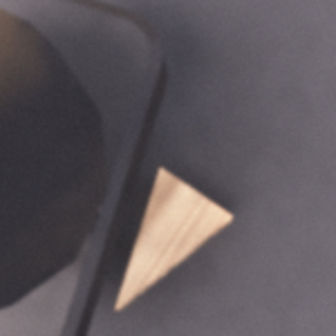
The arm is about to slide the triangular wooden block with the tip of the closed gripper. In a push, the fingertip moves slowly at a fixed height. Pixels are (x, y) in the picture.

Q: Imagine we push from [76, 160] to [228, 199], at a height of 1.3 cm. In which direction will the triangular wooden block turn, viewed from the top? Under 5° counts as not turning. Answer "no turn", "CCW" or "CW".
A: CW
